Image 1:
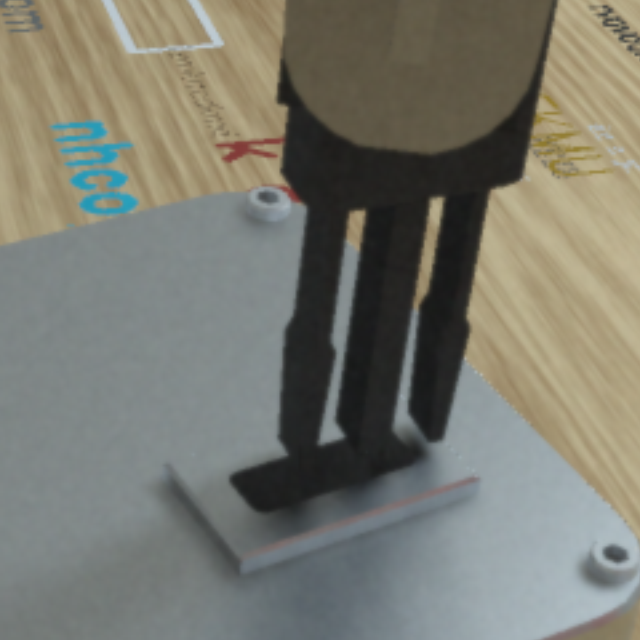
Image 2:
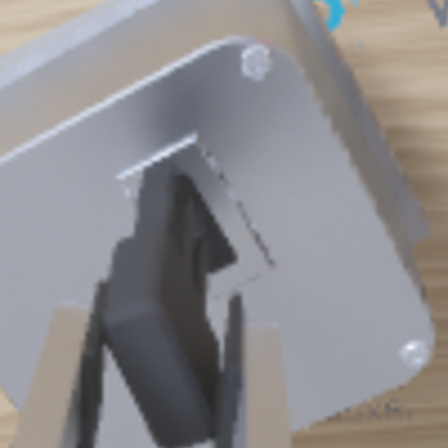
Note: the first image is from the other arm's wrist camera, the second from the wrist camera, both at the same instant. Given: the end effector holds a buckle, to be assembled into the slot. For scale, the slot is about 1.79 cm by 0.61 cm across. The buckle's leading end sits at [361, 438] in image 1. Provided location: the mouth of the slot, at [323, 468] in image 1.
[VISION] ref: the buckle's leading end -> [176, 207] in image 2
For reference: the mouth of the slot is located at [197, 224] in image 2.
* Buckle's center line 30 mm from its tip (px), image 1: [403, 169]
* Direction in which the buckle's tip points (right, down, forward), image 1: [-0.12, 0.76, 0.64]
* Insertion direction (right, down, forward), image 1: [-0.12, 0.76, 0.64]
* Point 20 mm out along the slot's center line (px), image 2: [193, 284]
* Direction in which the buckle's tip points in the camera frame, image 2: [0.11, -0.46, 0.88]
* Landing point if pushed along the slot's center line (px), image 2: [177, 204]
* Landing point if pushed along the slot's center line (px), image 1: [359, 449]
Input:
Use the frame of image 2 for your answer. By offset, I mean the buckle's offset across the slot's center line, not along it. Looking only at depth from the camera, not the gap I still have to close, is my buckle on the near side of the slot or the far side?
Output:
It's on the near side.
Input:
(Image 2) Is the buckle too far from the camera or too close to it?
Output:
Too close to the camera, by 3 mm.
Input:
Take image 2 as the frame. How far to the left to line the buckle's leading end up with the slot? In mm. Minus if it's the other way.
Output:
-3
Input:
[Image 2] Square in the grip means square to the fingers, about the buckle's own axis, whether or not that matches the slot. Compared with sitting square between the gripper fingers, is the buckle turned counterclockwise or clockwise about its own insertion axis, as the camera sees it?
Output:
Counterclockwise
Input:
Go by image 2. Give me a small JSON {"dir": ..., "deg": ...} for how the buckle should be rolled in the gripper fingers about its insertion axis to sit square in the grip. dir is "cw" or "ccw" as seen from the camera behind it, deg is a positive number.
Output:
{"dir": "cw", "deg": 27}
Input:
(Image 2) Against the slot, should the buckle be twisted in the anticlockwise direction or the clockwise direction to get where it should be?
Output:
anticlockwise
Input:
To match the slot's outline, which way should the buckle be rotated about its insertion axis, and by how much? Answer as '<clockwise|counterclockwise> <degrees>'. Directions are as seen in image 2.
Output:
counterclockwise 8
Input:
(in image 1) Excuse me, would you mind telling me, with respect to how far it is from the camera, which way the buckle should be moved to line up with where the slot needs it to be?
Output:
Nearer the camera
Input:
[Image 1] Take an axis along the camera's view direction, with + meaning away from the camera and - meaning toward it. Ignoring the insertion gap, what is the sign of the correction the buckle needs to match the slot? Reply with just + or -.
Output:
-
